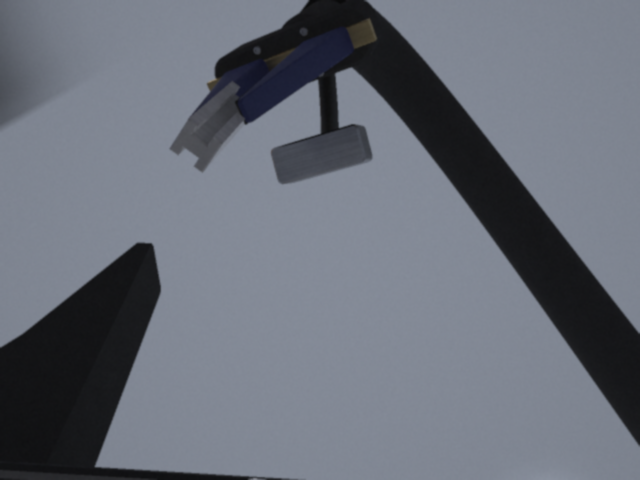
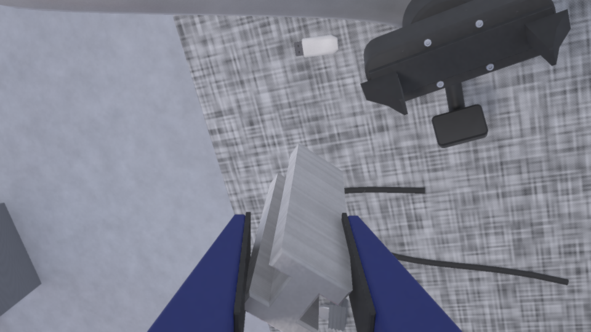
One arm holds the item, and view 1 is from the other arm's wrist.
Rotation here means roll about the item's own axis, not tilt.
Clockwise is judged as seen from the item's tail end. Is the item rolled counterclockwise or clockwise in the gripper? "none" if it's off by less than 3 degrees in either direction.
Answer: Clockwise

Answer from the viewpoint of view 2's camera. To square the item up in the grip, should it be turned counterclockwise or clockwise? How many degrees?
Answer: Counterclockwise, 31 degrees

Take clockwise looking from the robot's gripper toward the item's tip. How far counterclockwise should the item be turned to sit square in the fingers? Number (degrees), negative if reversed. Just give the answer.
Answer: 31

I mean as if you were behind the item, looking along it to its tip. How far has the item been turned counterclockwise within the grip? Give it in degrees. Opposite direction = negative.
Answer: -31
